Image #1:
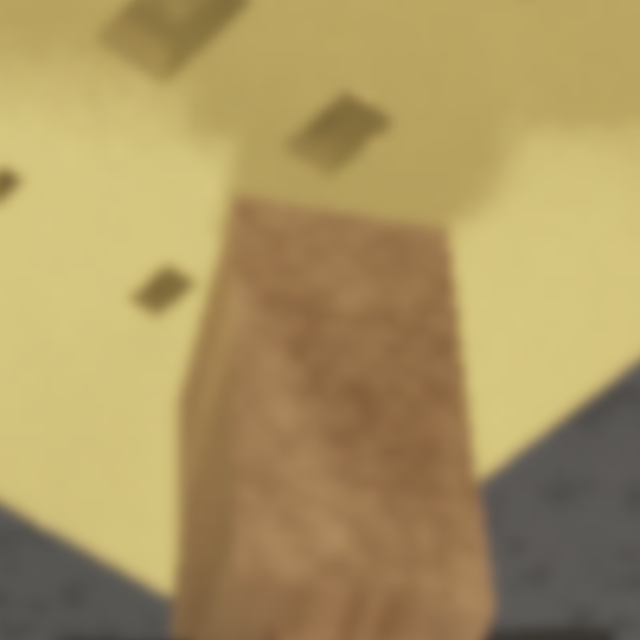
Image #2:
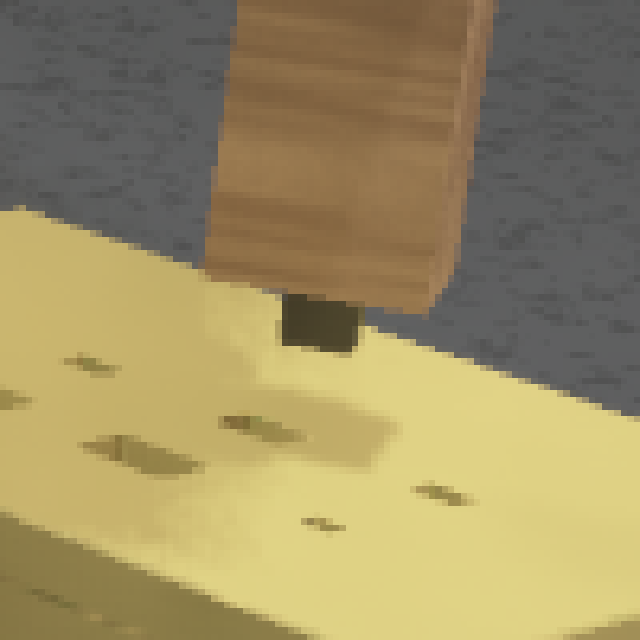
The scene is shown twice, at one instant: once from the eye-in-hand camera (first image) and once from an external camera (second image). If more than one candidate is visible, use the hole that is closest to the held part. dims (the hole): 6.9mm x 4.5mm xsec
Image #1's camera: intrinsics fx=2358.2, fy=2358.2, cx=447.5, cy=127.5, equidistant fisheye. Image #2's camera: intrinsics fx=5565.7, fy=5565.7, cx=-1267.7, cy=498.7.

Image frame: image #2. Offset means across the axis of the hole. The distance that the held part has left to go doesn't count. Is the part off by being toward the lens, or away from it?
Toward the lens, 2.1 mm.

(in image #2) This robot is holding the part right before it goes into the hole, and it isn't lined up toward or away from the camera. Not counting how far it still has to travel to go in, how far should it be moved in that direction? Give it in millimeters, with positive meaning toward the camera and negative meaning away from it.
-2.1 mm

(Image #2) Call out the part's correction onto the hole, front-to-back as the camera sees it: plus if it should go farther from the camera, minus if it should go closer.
+2.1 mm

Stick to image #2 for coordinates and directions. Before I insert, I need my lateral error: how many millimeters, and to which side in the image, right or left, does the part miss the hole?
3.6 mm, right

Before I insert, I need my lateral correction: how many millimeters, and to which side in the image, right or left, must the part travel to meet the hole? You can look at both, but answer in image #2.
3.6 mm, left

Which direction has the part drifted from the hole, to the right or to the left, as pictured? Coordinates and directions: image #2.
It has drifted to the right.
